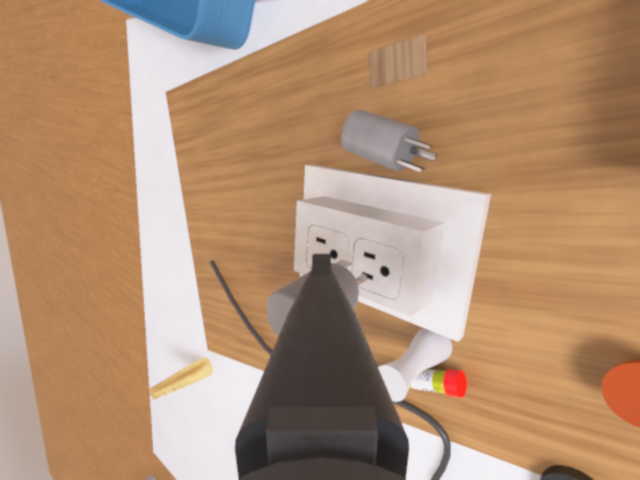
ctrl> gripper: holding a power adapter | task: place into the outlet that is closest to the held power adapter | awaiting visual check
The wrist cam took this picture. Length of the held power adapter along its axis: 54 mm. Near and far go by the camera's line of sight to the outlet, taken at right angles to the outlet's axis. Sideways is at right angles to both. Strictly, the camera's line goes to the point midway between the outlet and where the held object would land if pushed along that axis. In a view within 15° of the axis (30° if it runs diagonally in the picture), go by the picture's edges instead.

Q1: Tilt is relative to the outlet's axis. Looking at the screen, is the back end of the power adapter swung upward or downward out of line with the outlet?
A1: downward
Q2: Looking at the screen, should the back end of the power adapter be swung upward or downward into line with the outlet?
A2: upward
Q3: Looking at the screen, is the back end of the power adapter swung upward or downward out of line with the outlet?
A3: downward
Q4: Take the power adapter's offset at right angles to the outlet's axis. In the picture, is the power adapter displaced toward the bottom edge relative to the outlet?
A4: No
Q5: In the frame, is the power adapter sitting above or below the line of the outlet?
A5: Above
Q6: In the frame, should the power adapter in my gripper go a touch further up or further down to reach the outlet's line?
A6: down
